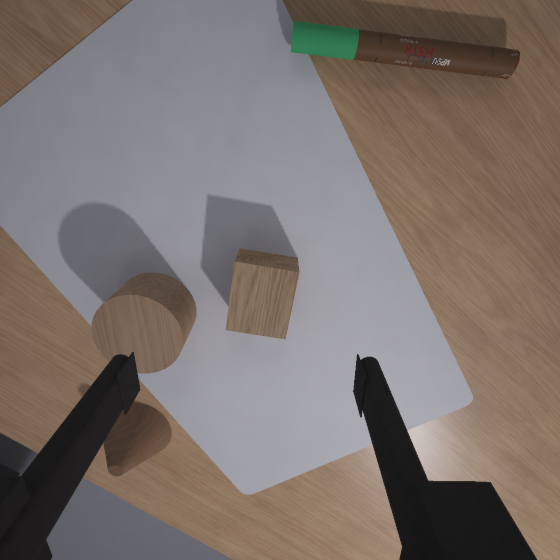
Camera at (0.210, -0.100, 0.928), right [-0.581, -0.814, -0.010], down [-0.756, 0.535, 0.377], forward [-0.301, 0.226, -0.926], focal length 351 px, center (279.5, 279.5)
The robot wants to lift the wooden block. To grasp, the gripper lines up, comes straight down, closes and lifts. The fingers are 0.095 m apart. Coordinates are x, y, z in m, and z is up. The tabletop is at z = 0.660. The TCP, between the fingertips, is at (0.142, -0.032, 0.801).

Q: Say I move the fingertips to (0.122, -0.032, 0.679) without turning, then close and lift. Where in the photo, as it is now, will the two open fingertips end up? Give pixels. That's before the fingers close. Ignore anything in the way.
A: (216, 291) and (338, 292)

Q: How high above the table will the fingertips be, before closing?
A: 0.019 m

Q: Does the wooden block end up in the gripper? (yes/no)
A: yes

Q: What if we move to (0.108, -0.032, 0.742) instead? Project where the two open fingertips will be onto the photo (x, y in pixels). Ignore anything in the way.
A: (212, 349) and (365, 350)

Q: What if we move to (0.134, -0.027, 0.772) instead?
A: (163, 352) and (345, 353)
